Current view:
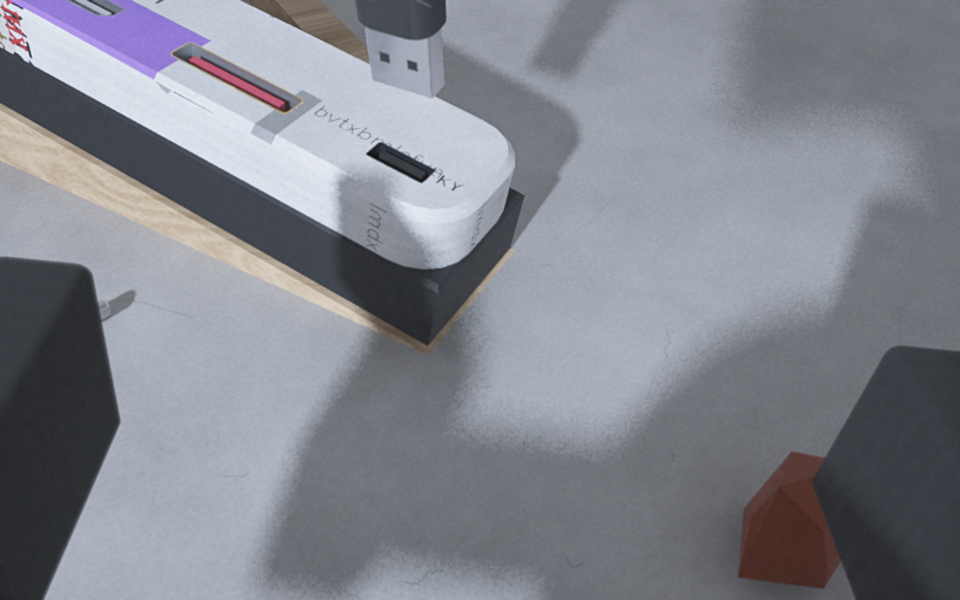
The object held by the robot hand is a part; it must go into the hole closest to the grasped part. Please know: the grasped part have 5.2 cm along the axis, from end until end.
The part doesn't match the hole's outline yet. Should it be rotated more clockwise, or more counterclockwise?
It should be rotated more clockwise.
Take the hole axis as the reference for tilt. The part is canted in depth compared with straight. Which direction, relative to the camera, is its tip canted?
Away from the camera
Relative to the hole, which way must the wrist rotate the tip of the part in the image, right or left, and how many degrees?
Left, 11 degrees
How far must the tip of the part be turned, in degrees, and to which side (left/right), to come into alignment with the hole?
11 degrees, left
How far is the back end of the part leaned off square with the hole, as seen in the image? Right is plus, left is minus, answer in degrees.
-11°
